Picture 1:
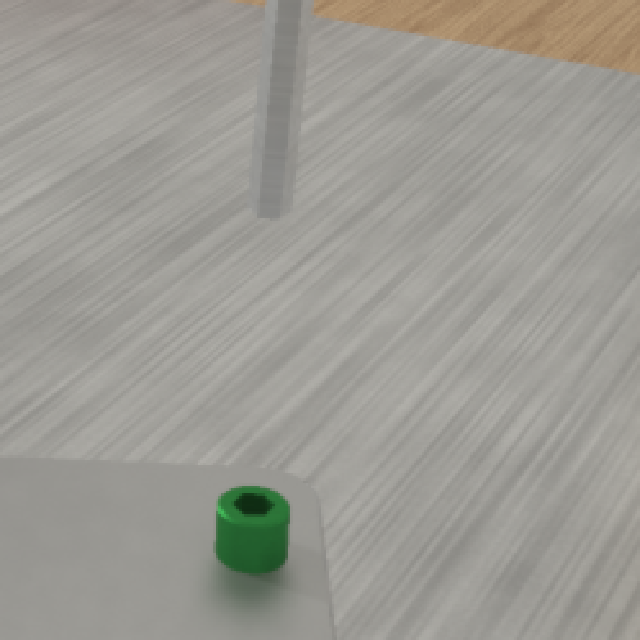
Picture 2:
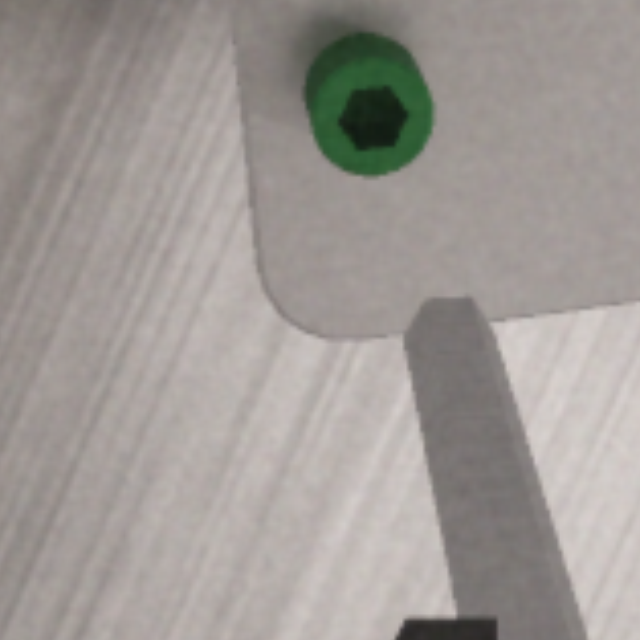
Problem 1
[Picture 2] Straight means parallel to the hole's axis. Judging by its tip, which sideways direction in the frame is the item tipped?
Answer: Right

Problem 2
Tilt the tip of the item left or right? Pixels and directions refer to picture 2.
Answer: Left
